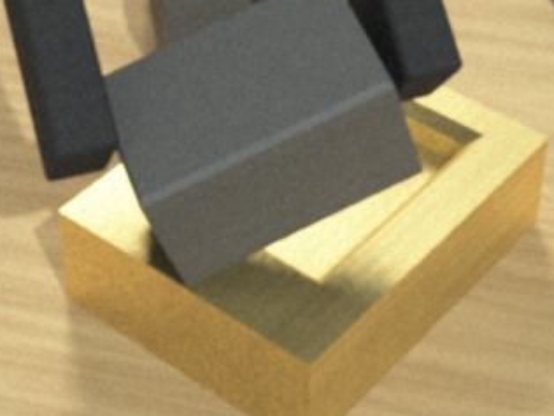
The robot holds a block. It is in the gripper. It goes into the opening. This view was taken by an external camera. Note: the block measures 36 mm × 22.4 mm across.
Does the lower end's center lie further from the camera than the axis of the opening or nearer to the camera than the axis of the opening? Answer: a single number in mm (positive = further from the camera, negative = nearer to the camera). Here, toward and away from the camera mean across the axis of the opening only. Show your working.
Lower end at (277, 170), opening at (331, 165)
Gap along the axis ≈ 7.7 mm
Pushed straight in, it lands at (276, 211)
Its miss has a component of 47.7 px nearer to the camera
Scale that way ≈ 4.59 px/mm
Offset = 47.7 / 4.59 = 10.4 mm
Answer: -10.4
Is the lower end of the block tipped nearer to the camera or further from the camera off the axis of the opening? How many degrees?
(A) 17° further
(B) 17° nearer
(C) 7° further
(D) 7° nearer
A
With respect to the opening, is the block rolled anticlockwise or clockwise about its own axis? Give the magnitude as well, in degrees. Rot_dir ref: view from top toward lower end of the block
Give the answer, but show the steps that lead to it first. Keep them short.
Across its lower end, its midline runs from (168, 223) to (386, 118)
Matched to the opening, that would run from (205, 265) to (346, 81)
So it's rolled about 31° clockwise
Answer: 31° clockwise
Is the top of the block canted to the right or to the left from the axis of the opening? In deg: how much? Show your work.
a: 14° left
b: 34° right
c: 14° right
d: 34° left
Lower end at (277, 170)
20 mm back along its center line: (241, 93)
If it were straight, that would be at (279, 59)
The difference has a component of 36.2 px to the left
At about 7.48 px/mm, that's 36.2 / 7.48 = 4.8 mm
Its top leans asin(4.8 / 20) = 14° that way, so its lower end points to the right
Answer: a
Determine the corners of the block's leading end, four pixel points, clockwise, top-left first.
(145, 168), (357, 67), (416, 173), (192, 281)
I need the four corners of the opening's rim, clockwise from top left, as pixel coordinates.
(190, 195), (343, 74), (466, 136), (318, 269)
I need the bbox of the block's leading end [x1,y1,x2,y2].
[145, 67, 416, 281]
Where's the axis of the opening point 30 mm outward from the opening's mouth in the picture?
(339, 2)
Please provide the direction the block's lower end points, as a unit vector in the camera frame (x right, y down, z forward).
[0.24, 0.59, 0.77]
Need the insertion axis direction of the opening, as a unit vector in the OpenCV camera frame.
[-0.01, 0.81, 0.59]
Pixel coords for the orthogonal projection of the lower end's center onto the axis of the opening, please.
(333, 125)
